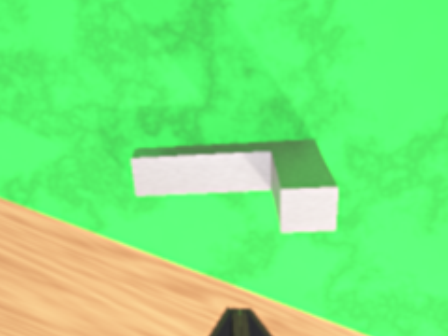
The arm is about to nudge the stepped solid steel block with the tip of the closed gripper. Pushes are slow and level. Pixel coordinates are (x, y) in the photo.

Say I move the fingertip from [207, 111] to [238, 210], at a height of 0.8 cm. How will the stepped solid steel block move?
It slides, and turns counterclockwise by about 55° (seen from above).

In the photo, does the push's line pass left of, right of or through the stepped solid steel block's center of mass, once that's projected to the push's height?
Left of it

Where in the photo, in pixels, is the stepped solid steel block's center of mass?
[256, 176]

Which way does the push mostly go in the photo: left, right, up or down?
down
